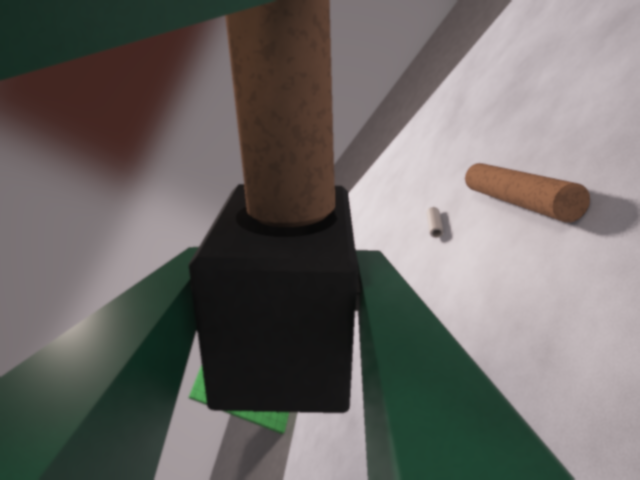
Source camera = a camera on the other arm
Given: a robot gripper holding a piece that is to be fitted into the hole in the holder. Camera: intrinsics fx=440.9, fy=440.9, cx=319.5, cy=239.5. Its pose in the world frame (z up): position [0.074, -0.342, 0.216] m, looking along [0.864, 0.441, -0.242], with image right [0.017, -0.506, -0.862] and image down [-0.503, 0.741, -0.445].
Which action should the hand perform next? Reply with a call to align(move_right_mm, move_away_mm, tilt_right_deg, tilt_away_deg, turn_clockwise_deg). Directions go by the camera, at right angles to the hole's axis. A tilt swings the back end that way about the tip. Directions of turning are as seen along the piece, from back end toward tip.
align(-1.2, 2.3, 3, -2, 0)
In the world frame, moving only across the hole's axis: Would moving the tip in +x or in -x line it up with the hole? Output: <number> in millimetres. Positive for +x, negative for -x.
2
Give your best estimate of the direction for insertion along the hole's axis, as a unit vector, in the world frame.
[-0.08, 0.87, -0.49]
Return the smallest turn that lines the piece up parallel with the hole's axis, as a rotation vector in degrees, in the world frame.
[3, 0, -1]
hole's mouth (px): (286, 215)
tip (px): (291, 213)
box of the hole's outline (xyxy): [235, 198, 337, 237]
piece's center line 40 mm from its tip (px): (279, 40)
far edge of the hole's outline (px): (286, 198)
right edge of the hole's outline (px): (337, 214)
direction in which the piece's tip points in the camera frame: [0.04, 0.91, 0.41]
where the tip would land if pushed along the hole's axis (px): (291, 219)
